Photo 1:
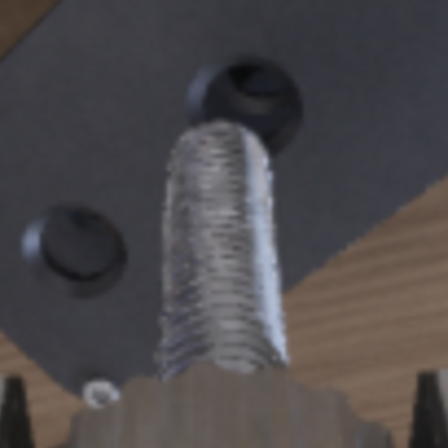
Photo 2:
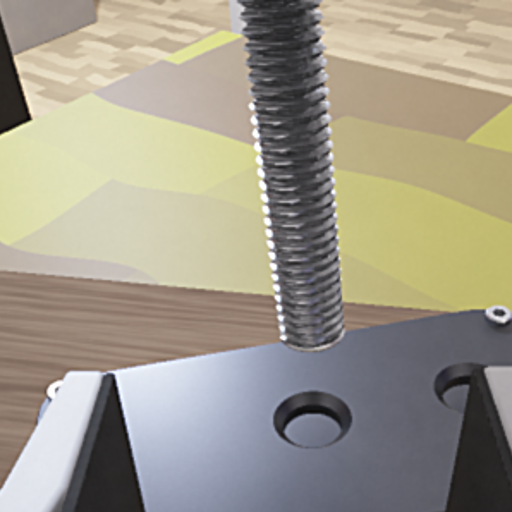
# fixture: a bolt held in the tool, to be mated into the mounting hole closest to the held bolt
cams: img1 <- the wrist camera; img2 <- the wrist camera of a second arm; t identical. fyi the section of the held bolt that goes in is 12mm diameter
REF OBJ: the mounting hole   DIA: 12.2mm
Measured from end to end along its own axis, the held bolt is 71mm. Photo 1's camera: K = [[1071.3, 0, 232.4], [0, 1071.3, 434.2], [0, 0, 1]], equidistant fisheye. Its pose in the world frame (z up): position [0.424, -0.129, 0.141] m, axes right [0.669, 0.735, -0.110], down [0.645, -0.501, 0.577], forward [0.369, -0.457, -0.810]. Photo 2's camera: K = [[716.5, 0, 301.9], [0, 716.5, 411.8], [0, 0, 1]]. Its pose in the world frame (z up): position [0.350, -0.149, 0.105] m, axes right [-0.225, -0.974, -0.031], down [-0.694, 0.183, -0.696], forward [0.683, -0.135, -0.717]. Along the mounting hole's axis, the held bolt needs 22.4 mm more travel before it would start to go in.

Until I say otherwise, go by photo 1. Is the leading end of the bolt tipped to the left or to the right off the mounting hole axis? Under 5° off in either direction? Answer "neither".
left

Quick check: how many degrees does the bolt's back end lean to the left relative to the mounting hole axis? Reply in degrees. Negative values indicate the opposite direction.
-8.5

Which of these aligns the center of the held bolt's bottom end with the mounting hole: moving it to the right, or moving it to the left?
right

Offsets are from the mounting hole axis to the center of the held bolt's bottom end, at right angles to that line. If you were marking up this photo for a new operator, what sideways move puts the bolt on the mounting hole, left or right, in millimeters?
Right, 1 mm
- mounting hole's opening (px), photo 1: (244, 109)
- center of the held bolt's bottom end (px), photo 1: (218, 163)
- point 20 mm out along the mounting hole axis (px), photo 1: (227, 159)
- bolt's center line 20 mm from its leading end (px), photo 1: (219, 249)
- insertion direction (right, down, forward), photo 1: [0.11, -0.58, 0.81]
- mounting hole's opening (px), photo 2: (312, 418)
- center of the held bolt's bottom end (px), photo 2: (312, 336)
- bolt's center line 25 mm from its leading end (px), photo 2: (299, 203)
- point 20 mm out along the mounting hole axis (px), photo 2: (310, 343)
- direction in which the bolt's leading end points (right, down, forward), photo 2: [0.09, 0.79, 0.61]
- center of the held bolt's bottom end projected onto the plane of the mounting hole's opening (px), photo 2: (315, 421)
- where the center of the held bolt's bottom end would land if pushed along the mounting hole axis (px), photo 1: (238, 106)
